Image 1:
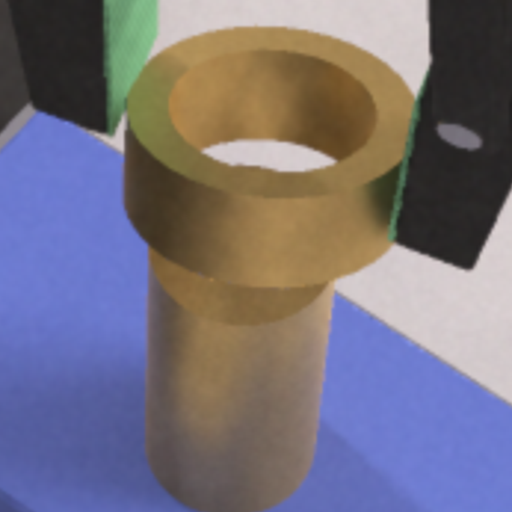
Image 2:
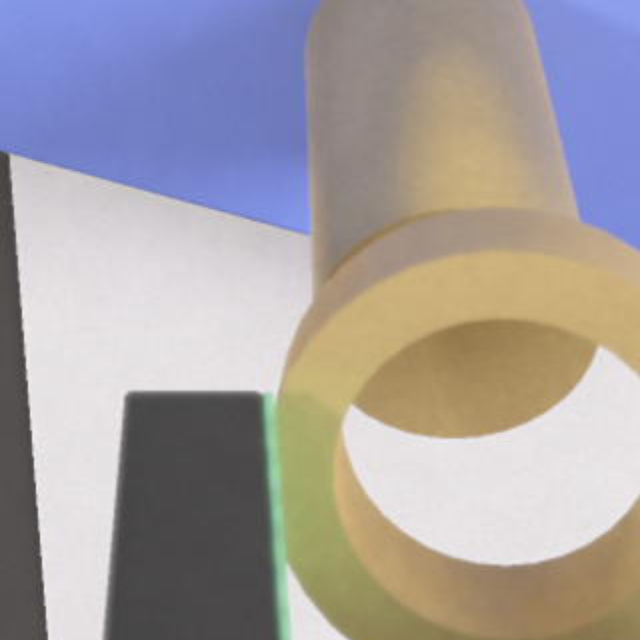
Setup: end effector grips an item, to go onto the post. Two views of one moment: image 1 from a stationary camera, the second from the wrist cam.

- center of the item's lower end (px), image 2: [499, 418]
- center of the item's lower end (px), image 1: [265, 200]
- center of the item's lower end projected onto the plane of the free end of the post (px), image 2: [485, 332]
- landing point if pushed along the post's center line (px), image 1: [260, 252]
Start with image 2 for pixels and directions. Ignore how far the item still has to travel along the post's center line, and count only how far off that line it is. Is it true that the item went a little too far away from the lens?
Yes
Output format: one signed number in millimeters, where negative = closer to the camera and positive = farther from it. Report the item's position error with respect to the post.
1
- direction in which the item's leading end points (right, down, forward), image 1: [-0.04, 0.68, 0.74]
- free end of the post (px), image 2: [456, 328]
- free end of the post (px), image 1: [243, 244]
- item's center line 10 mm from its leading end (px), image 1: [271, 125]
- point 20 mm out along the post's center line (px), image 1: [250, 140]
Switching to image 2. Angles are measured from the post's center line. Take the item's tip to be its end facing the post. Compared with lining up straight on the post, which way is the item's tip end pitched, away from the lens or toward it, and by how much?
Away from the lens, 19.1°
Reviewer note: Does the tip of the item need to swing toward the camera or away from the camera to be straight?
The tip needs to swing 19.1° toward the camera.
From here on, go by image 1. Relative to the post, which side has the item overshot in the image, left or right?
Right
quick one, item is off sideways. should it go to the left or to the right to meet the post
to the left
